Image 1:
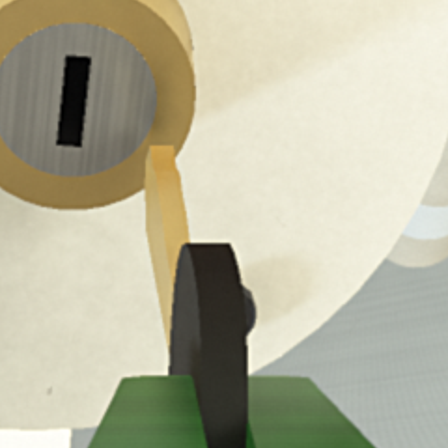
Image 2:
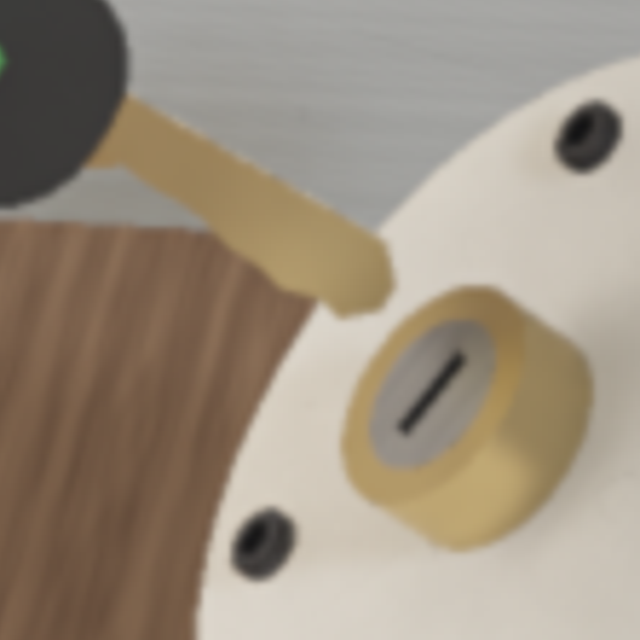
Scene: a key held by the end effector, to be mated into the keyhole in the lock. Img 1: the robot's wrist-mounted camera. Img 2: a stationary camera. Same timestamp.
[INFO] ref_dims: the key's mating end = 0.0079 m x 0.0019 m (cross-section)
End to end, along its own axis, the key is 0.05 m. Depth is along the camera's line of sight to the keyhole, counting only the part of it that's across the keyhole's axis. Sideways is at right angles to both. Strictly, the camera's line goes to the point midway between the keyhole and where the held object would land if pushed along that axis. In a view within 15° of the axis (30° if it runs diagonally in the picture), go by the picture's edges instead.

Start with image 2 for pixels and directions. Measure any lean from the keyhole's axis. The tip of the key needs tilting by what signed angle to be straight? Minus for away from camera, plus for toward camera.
-3.4°
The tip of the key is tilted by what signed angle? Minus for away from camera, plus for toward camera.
+3.4°
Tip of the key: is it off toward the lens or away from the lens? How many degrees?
Toward the lens, 3.4°
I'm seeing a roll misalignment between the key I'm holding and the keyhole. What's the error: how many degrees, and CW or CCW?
4.1° CCW
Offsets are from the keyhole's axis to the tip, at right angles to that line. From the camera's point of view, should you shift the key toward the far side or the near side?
The near side
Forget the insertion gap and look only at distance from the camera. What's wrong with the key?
Too far from the camera.
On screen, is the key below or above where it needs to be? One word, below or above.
above
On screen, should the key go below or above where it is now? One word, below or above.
below
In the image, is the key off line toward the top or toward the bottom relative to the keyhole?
Toward the top
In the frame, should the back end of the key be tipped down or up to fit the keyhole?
up
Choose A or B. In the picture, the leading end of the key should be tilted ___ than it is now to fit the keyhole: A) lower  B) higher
A
